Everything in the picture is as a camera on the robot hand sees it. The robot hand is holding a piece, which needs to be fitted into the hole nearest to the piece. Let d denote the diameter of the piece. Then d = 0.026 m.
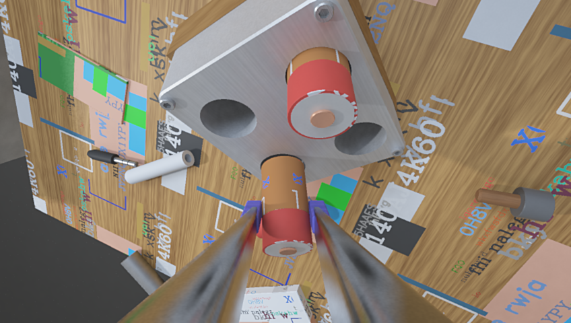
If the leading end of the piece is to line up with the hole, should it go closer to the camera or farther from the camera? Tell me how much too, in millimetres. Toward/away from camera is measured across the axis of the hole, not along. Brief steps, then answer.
Leading end at [282, 168], hole at [282, 167]
Gap along the axis ≈ 0.8 mm
Pushed straight in, it lands at [282, 166]
Its miss has a component of 0.4 px closer to the camera
Scale that way ≈ 0.92 px/mm
Offset = 0.4 / 0.92 = 0.4 mm
Answer: farther, 0.4 mm

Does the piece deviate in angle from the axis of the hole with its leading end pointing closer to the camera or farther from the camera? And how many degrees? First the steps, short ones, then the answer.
Leading end at [282, 168]
50 mm back along its center line: [287, 250]
If it were straight, that would be at [282, 249]
The difference has a component of 0.2 px farther from the camera
At about 0.64 px/mm, that's 0.2 / 0.64 = 0.3 mm
Its back end leans asin(0.3 / 50) = 0° that way
Answer: 0 degrees

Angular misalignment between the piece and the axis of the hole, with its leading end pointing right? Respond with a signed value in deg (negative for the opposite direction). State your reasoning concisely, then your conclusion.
Leading end at [282, 168]
50 mm back along its center line: [287, 250]
If it were straight, that would be at [282, 249]
The difference has a component of 5.5 px right
At about 1.97 px/mm, that's 5.5 / 1.97 = 2.8 mm
Its back end leans asin(2.8 / 50) = 3° that way, so its leading end points left
Answer: -3

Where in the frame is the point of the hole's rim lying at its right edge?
[305, 167]

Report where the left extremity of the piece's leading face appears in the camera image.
[261, 168]

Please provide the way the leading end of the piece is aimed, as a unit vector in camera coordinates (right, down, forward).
[-0.06, -0.82, 0.57]

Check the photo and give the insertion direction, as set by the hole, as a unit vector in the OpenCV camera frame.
[0.00, -0.82, 0.58]
